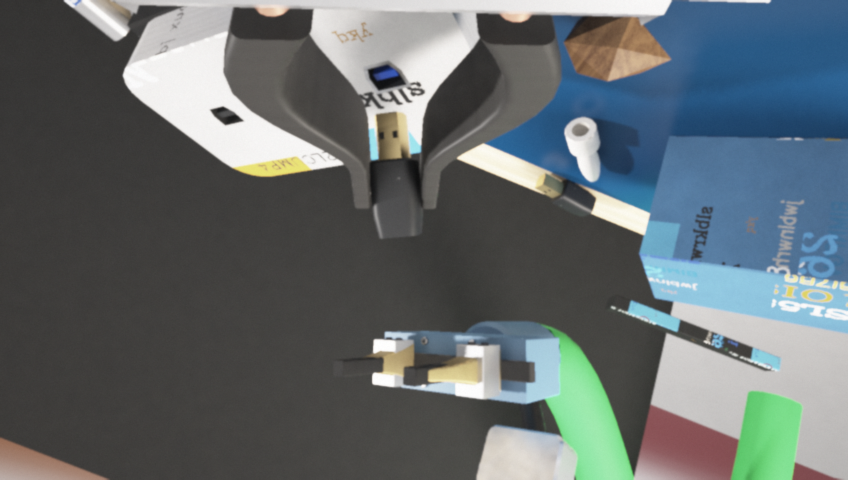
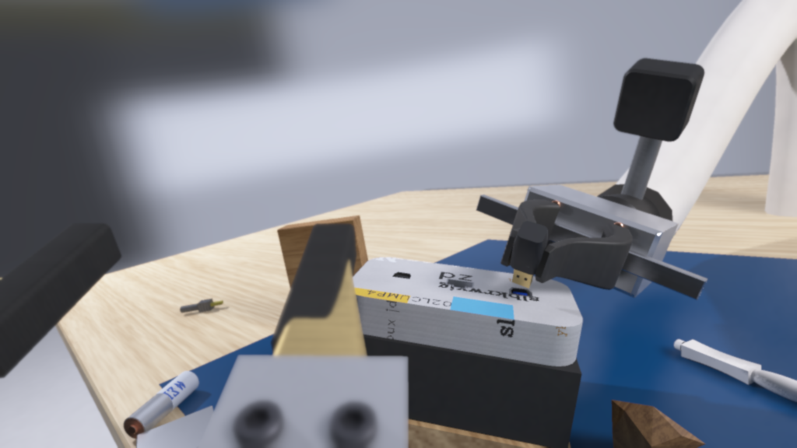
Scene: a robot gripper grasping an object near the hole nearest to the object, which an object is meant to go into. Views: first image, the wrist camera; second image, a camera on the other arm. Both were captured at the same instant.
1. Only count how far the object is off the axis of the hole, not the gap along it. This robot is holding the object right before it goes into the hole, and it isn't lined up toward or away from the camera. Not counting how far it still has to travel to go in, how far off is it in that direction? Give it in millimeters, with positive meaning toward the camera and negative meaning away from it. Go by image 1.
-4.3 mm
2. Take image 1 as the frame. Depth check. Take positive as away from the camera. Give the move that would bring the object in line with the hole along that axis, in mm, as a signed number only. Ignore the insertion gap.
-4.3
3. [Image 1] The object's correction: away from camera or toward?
Toward the camera.
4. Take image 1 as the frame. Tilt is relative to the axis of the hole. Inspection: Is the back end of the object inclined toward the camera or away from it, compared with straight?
The back end is inclined 27.4° away from the camera.
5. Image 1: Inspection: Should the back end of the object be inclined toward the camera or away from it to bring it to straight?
The back end should be inclined 27.4° toward the camera.
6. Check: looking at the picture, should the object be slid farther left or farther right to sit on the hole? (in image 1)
Farther left
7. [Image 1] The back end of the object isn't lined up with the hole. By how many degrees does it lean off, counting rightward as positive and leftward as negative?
+17.8°
